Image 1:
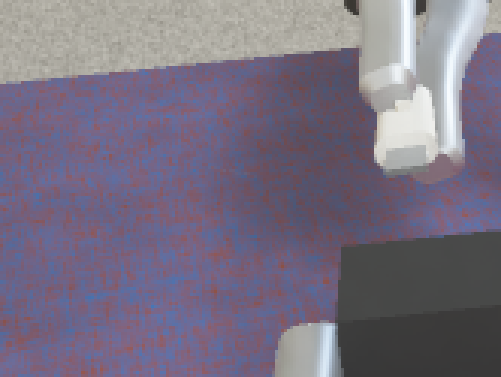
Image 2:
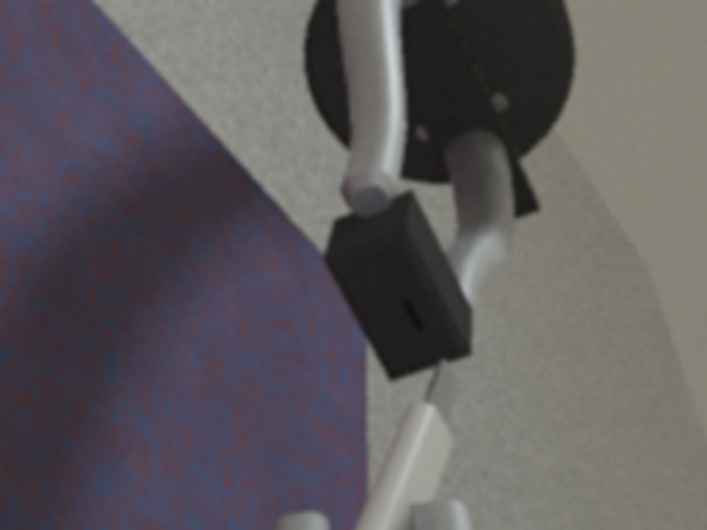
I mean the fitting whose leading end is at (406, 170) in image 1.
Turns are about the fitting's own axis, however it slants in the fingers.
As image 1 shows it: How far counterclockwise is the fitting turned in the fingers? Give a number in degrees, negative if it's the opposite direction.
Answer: -21

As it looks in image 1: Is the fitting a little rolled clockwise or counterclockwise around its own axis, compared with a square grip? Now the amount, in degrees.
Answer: Clockwise, 21°

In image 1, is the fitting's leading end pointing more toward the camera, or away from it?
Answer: Toward

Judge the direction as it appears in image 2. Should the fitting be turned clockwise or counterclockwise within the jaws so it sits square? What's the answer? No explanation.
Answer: Clockwise
